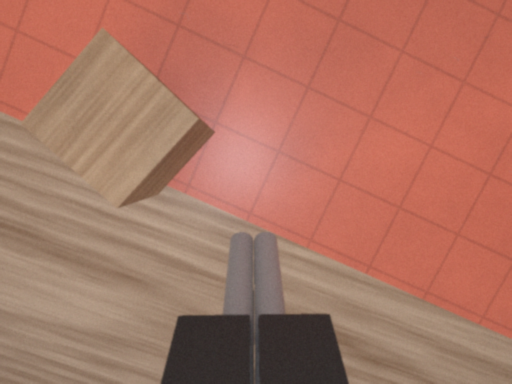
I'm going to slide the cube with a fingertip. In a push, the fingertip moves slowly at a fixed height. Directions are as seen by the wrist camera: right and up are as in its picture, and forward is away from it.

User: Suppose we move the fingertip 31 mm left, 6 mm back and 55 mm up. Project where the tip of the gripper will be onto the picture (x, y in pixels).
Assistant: (177, 111)

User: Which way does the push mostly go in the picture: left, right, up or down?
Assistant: up

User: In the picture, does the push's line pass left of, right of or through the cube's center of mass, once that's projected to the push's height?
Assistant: Right of it

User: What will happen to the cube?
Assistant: It slides, and turns counterclockwise by about 30° (seen from above).

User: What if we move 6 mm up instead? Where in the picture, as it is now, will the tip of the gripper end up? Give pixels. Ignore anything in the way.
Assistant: (253, 231)
